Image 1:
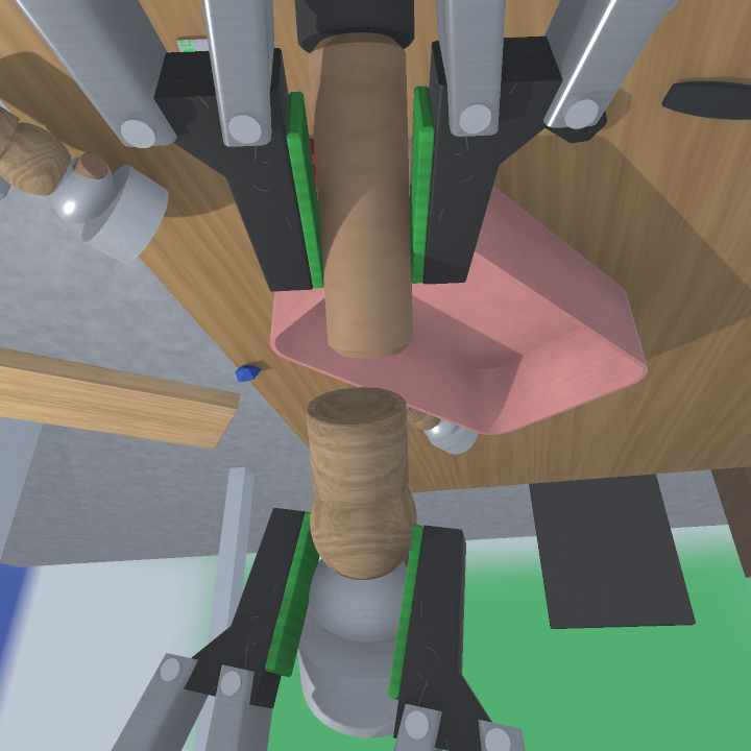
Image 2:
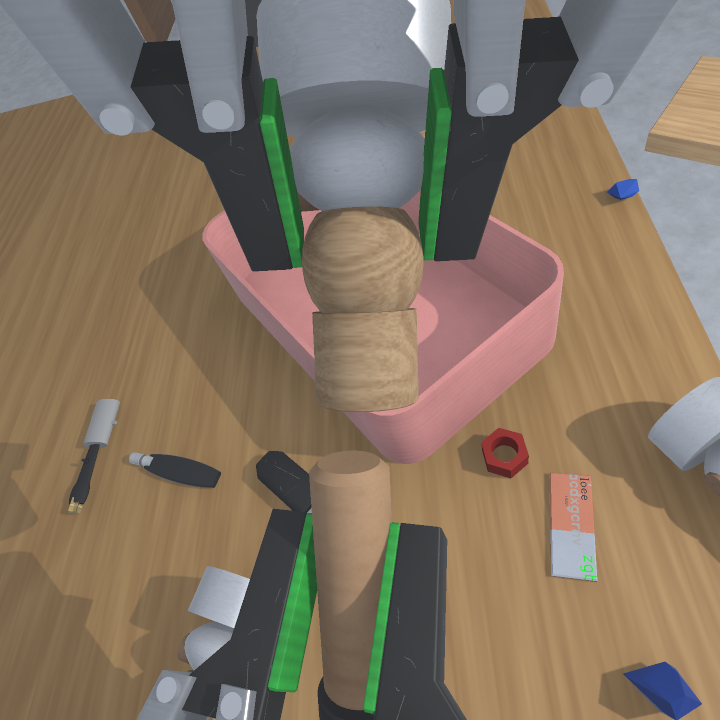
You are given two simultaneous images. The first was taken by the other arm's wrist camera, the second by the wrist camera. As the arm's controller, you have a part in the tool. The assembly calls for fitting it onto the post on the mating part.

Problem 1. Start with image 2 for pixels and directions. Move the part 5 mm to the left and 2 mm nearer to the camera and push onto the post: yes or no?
No. Swing the part's back end 2.8° nearer to the camera, pivoting on its leading end. Then make that move, and slide it straight on.
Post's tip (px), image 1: [371, 349]
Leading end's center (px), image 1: [356, 404]
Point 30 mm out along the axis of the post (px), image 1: [377, 478]
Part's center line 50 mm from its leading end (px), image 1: [367, 586]
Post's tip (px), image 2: [348, 461]
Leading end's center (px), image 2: [367, 400]
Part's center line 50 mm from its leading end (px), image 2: [359, 165]
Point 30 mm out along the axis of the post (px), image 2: [341, 327]
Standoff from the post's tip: 13 mm
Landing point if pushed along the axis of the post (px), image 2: [370, 457]
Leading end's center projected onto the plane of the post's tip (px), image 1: [352, 346]
